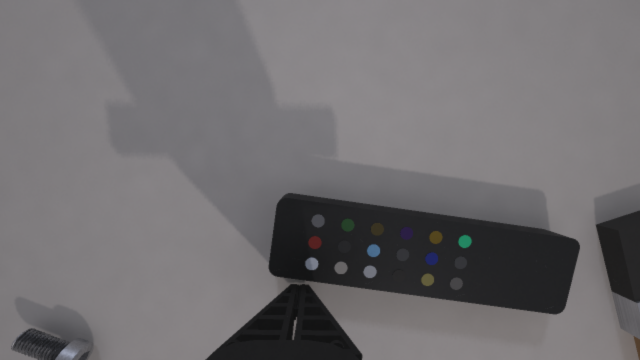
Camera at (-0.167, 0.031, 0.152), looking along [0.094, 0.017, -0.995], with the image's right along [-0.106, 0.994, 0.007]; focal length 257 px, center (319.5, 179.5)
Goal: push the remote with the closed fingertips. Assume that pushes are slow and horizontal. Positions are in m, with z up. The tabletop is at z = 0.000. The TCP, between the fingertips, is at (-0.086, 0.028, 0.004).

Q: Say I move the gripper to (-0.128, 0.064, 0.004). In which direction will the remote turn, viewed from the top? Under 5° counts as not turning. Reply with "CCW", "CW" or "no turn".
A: CW
